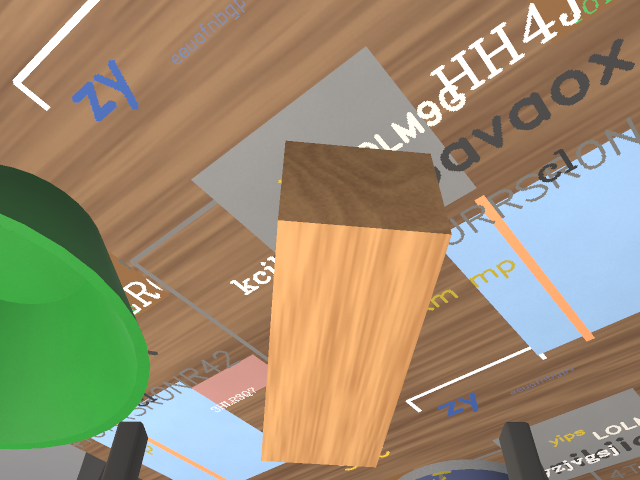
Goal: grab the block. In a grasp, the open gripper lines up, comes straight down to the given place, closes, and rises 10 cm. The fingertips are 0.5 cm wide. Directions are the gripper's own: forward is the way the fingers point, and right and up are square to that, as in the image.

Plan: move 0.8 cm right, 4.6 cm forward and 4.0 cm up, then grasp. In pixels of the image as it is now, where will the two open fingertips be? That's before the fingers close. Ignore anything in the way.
(187, 175) and (520, 174)

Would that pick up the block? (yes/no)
no

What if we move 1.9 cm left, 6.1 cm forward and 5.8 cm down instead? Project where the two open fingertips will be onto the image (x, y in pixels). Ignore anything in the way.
(163, 368) and (382, 368)

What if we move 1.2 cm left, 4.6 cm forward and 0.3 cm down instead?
(145, 294) and (423, 294)
